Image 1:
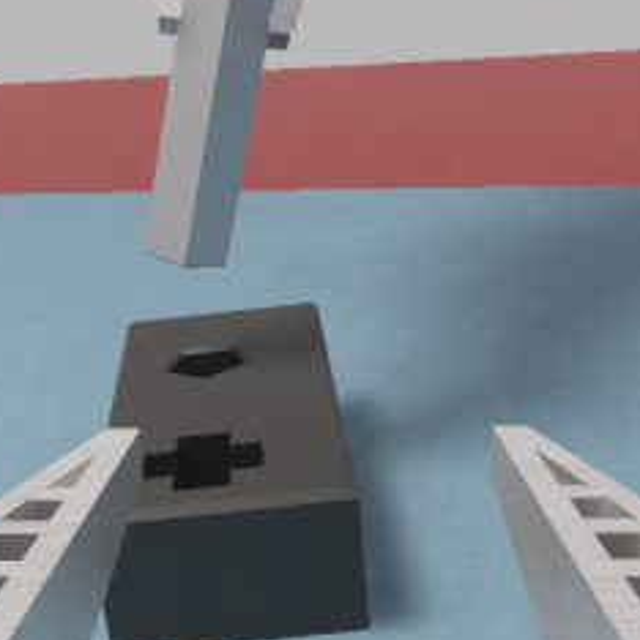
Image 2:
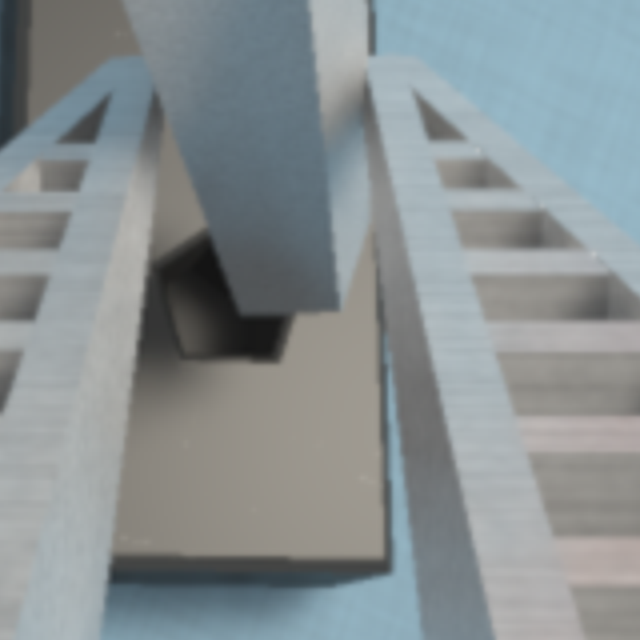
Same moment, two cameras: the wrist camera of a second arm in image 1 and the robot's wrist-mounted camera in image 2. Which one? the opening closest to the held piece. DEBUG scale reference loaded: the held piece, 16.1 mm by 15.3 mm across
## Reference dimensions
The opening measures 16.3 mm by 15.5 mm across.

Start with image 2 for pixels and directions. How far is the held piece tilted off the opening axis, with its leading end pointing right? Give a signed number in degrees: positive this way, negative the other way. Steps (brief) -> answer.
Leading end at (290, 247)
50 mm back along its center line: (257, 85)
If it were straight, that would be at (458, 81)
The difference has a component of 192.7 px left
At about 13.19 px/mm, that's 192.7 / 13.19 = 14.6 mm
Its back end leans asin(14.6 / 50) = 17° that way, so its leading end points right
Answer: 17

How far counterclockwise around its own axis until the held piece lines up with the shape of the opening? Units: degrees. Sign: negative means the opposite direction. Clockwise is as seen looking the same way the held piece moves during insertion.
0

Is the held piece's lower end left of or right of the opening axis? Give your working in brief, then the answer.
Leading end at (290, 247), opening at (230, 293)
Gap along the axis ≈ 22.1 mm
Pushed straight in, it lands at (241, 295)
Its miss has a component of 11.3 px right
Scale that way ≈ 8.7 px/mm
Offset = 11.3 / 8.7 = 1.3 mm
Answer: Right
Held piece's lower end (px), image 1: (185, 256)
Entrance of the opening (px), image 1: (206, 360)
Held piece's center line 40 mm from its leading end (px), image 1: (221, 44)
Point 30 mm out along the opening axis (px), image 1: (186, 216)
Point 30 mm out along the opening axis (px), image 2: (297, 225)
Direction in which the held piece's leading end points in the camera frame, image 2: [0.11, 0.30, 0.95]
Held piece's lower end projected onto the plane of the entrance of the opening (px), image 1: (199, 361)

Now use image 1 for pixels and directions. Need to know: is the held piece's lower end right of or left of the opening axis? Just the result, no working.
Left

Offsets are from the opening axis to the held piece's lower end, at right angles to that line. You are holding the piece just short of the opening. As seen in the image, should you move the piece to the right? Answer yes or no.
Yes
